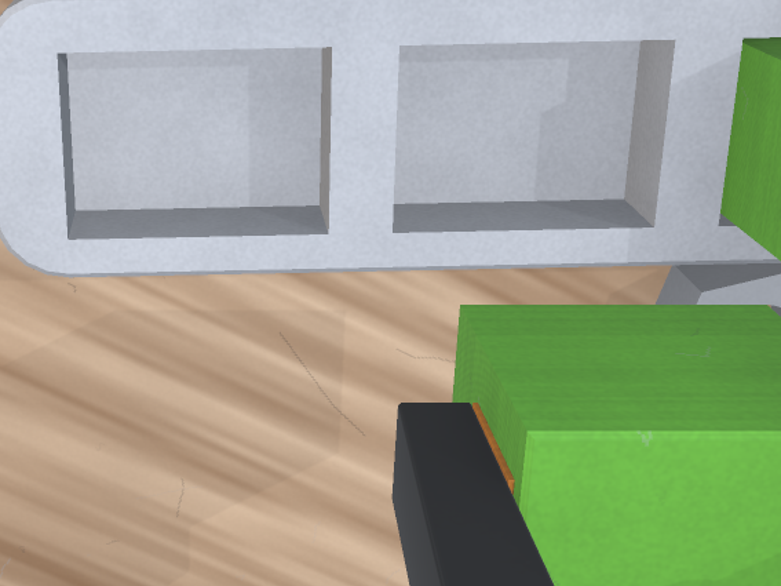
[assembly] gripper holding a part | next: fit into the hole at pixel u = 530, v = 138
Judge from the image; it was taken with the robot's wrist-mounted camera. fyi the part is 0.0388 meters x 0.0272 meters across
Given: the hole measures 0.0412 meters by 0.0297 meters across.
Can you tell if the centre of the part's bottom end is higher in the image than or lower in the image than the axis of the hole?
Lower
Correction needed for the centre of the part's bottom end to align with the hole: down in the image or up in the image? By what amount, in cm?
Up, 2.4 cm
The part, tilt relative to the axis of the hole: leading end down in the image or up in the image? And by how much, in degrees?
0.0 degrees
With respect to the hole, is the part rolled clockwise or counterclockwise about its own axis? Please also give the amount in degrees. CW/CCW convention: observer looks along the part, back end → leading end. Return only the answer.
Clockwise, 1.3 degrees
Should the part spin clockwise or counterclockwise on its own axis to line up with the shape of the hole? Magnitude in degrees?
Counterclockwise, 1.3 degrees
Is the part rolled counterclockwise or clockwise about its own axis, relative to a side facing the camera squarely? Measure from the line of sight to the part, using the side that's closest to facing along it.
Clockwise
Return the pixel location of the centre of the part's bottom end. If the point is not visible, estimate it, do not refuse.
(599,398)
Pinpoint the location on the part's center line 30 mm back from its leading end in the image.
(683,523)
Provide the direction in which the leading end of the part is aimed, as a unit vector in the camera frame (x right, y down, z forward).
[0.00, -0.35, 0.94]
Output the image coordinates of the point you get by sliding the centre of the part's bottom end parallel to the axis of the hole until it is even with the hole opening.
(522,285)
